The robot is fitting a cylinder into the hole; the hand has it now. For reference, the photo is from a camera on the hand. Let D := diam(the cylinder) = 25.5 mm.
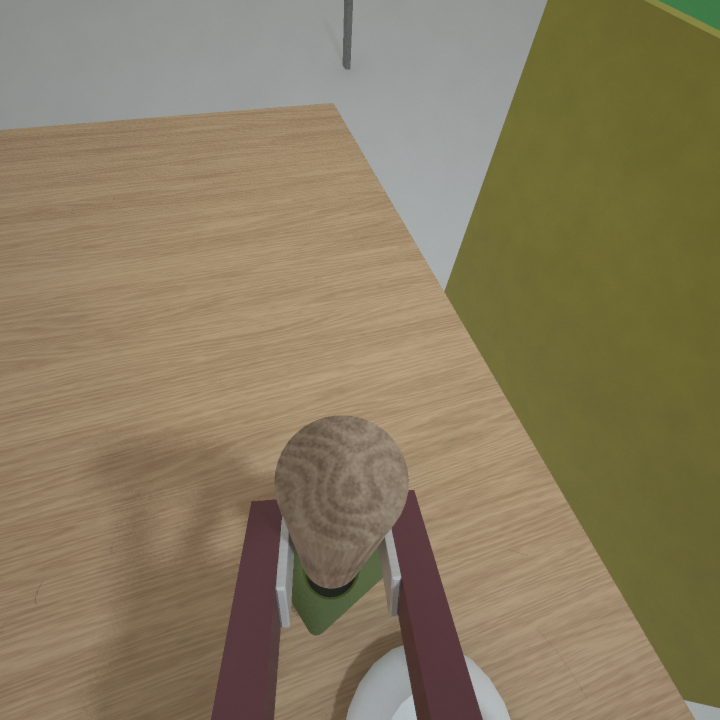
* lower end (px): [332, 553]
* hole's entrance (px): [331, 566]
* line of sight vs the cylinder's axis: 7°
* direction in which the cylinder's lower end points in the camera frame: [-0.08, 0.55, 0.83]
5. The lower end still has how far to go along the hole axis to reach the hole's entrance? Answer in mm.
Can't tell exactly when looking along the axis: probably 34 to 58 mm. A side view would help.
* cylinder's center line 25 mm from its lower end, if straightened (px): [332, 543]
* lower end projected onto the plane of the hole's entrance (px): [331, 567]
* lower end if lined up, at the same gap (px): [332, 551]
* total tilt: 1°
